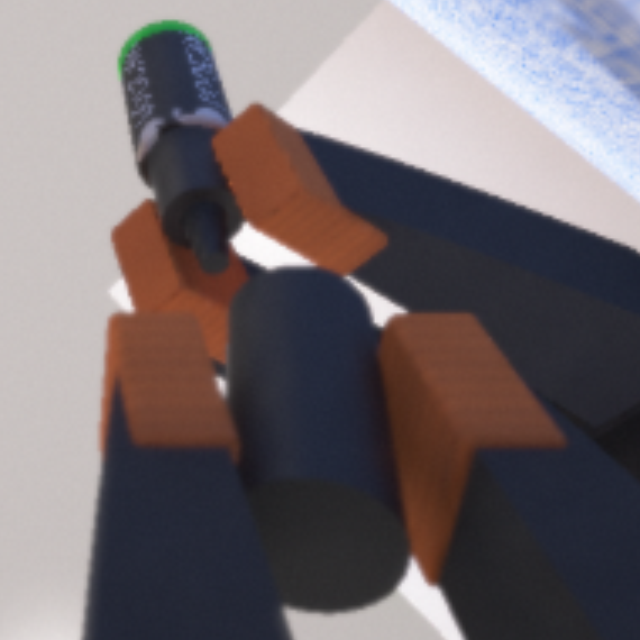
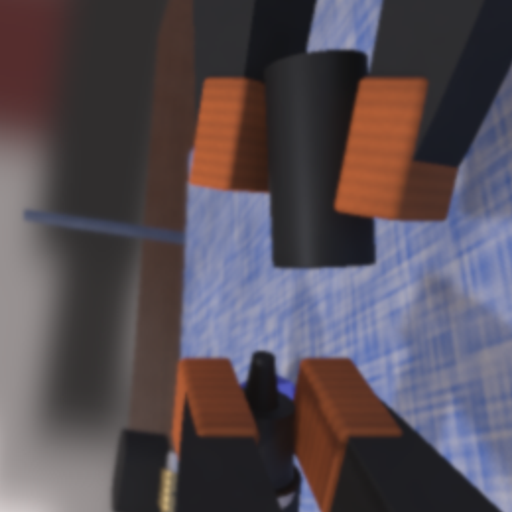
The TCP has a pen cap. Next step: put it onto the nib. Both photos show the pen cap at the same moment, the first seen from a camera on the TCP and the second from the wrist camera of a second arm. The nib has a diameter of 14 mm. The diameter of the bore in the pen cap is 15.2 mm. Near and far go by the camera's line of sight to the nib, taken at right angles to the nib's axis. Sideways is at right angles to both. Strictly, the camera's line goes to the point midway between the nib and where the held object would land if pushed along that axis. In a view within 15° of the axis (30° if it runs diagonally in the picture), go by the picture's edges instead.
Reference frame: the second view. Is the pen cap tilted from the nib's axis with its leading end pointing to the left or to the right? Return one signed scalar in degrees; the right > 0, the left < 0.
6

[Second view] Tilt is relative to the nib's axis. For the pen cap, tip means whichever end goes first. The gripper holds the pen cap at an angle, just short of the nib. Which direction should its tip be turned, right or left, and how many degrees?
Left, 6 degrees

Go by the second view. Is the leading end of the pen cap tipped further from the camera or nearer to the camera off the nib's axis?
nearer

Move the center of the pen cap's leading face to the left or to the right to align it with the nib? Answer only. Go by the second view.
left

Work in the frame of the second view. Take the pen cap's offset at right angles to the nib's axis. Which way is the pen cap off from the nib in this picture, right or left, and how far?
Right, 9.1 mm
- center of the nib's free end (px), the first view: (215, 263)
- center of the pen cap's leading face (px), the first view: (299, 321)
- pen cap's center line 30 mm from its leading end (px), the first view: (309, 500)
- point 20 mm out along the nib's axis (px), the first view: (241, 371)
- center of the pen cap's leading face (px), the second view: (322, 265)
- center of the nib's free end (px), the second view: (263, 355)
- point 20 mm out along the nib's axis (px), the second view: (269, 254)
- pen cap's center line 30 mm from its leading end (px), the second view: (315, 98)
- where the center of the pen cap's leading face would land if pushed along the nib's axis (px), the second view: (315, 356)
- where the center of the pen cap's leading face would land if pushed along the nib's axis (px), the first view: (269, 228)

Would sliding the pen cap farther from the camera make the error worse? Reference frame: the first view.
No

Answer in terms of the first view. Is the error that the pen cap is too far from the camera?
No
